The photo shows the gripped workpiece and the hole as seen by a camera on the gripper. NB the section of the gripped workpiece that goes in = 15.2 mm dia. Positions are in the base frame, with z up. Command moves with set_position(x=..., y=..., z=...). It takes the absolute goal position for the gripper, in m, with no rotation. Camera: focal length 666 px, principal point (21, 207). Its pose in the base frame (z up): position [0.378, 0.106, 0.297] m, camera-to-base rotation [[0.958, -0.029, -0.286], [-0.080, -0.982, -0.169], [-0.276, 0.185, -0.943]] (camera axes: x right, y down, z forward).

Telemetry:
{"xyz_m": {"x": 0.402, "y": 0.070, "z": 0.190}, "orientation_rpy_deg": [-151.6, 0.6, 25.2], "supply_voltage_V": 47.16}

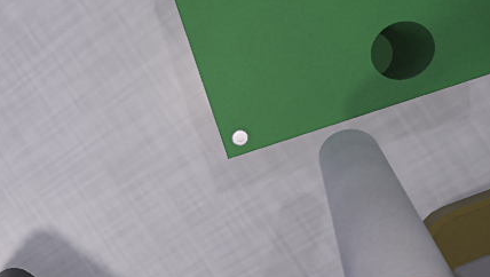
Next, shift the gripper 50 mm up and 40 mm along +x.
set_position(x=0.442, y=0.070, z=0.240)
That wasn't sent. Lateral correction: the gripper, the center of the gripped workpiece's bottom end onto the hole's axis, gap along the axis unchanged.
set_position(x=0.420, y=0.097, z=0.190)
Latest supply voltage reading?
47.16 V
